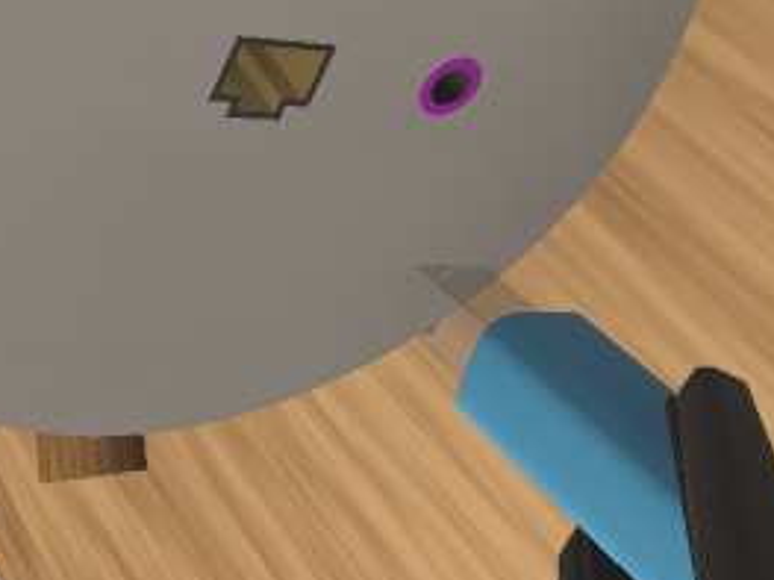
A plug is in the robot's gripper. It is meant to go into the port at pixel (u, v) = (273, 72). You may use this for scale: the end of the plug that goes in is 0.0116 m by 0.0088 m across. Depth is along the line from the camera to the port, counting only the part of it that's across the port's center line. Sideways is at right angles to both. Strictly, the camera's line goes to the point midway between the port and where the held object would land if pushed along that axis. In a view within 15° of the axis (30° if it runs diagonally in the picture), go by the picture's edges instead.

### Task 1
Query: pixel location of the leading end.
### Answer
(439, 288)

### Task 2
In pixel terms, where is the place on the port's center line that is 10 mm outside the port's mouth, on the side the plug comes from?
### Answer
(312, 124)

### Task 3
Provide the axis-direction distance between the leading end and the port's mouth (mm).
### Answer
29.3 mm

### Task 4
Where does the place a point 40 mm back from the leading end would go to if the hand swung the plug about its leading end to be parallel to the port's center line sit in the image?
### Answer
(637, 555)

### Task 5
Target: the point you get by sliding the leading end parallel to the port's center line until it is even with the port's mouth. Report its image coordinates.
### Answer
(323, 132)

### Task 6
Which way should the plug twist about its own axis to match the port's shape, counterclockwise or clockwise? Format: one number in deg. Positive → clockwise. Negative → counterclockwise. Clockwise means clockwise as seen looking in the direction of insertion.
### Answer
-3

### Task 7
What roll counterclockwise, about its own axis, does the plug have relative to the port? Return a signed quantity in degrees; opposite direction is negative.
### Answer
-3

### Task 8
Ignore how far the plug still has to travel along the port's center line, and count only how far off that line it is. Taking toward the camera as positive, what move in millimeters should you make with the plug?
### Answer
14.1 mm

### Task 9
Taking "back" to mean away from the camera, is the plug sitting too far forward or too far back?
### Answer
too far back

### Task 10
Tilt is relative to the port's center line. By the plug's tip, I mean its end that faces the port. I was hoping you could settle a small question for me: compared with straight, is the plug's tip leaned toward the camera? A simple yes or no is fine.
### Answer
No

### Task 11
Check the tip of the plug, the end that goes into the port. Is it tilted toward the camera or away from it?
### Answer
Away from it

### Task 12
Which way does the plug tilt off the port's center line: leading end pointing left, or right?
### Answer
Left

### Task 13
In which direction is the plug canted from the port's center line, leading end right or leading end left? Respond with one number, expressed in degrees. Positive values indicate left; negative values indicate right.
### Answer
9
